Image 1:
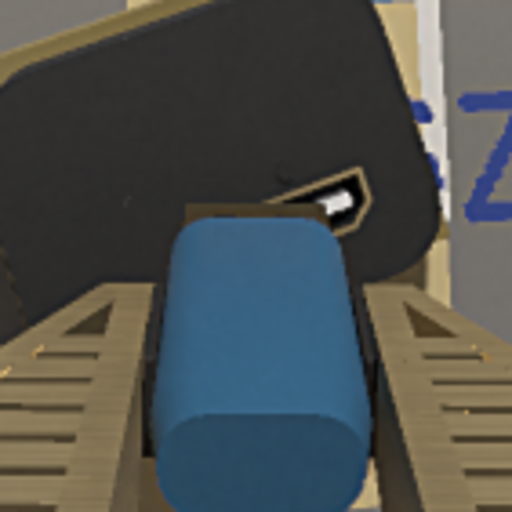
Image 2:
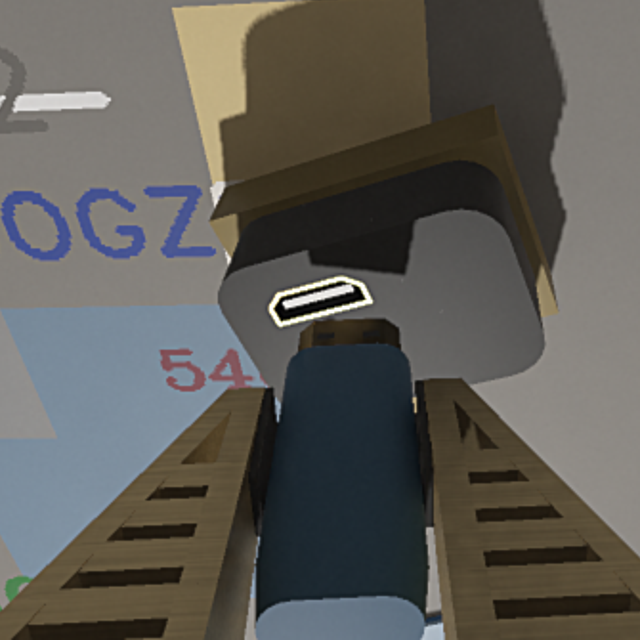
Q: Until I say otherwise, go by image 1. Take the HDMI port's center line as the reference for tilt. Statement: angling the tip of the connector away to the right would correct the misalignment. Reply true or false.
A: false
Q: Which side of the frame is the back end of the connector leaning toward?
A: Left
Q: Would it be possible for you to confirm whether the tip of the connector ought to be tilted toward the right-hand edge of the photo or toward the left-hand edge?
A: It ought to be tilted toward the left-hand edge.
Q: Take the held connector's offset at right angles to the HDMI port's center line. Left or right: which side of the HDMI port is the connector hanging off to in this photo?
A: left
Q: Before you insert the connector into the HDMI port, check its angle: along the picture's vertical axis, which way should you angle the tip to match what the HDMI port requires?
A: Down
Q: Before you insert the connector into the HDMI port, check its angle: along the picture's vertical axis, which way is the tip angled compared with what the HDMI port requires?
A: Up
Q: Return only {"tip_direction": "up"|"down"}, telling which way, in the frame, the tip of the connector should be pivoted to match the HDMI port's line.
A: {"tip_direction": "down"}
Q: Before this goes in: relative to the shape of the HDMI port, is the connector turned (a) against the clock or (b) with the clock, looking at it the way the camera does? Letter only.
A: b
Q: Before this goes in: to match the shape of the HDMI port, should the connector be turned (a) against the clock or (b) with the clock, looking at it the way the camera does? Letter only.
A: a
